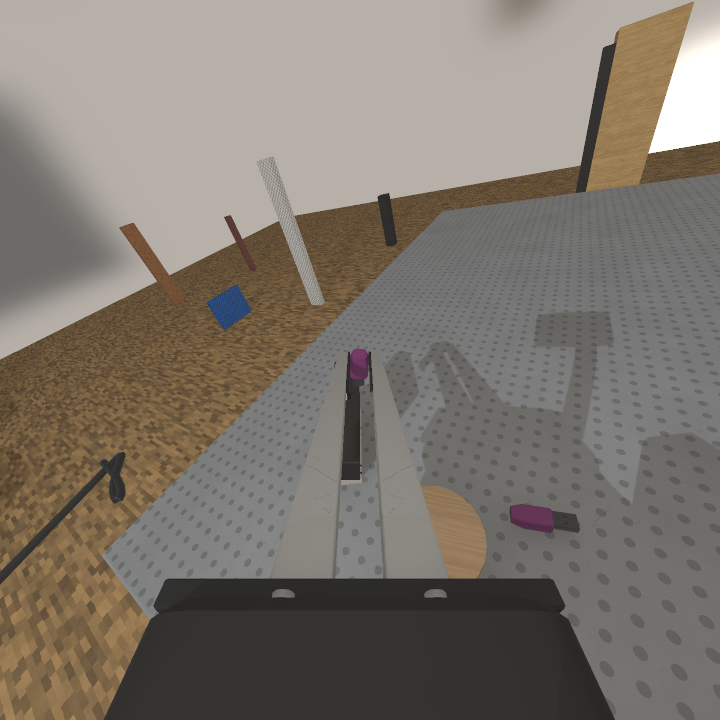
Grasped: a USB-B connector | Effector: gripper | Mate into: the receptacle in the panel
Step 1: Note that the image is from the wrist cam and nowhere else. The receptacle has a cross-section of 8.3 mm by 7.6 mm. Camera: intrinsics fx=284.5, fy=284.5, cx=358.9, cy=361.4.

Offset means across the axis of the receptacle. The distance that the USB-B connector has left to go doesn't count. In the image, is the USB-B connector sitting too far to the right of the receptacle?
Yes

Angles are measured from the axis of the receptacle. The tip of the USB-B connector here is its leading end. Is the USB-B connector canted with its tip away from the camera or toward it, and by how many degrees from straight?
Tip away from the camera, 17.9°

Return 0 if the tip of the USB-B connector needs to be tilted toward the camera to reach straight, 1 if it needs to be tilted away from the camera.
0

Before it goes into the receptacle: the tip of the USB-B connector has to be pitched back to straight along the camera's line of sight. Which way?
Toward the lens

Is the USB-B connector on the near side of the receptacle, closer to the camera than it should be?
No

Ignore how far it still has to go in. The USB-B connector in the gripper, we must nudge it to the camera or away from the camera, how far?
To the camera, 4 mm.

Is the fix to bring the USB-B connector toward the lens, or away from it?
Toward the lens, 4 mm.
